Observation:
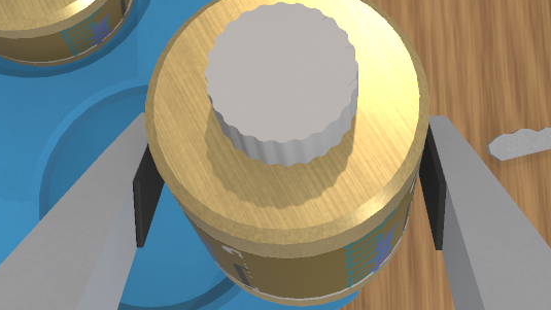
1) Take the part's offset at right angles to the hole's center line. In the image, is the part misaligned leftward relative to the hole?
No
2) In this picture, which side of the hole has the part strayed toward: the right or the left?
It has strayed toward the right.
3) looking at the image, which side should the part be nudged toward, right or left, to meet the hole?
left
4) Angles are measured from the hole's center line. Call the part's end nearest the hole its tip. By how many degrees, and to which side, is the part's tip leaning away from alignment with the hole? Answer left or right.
12 degrees, right
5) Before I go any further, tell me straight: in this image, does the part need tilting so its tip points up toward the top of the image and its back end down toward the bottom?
Yes
